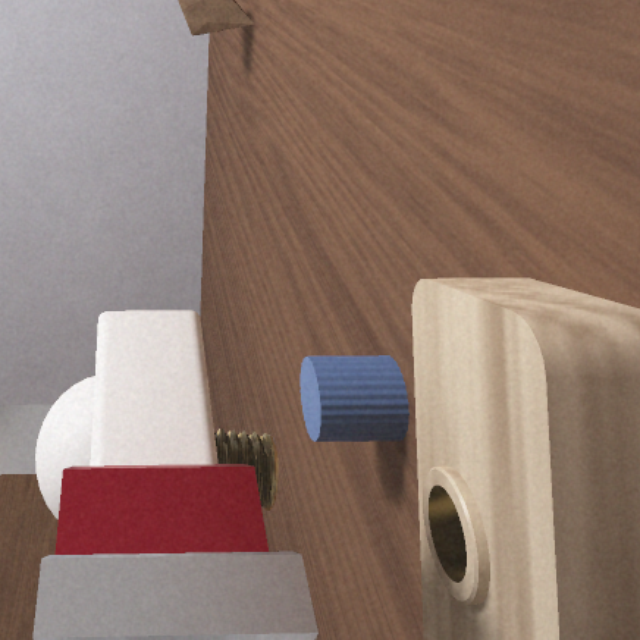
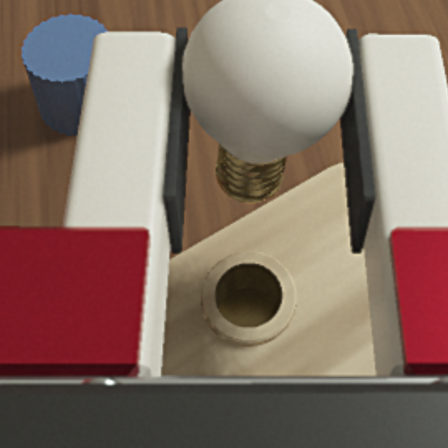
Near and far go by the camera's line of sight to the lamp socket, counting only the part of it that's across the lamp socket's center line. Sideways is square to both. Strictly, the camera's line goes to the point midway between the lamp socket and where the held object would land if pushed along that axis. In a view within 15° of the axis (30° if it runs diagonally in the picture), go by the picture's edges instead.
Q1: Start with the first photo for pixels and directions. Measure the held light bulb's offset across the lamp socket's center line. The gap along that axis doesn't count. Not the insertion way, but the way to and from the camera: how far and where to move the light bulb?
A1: 5.8 mm closer to the camera
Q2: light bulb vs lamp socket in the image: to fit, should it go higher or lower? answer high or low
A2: low
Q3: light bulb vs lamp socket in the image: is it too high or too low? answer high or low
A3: high
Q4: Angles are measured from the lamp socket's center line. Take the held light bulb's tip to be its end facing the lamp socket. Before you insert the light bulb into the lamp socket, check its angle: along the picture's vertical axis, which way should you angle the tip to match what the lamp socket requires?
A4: Up
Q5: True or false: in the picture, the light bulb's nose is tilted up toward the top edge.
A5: False
